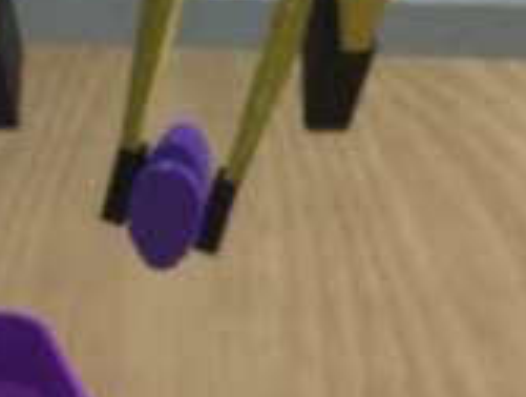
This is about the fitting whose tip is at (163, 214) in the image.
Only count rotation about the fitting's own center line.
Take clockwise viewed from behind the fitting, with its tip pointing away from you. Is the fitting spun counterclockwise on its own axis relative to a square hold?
No

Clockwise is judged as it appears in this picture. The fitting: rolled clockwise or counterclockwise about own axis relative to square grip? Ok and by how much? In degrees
Counterclockwise, 9°

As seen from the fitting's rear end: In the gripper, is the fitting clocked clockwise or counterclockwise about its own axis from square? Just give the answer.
Clockwise

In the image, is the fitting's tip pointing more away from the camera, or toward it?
Toward
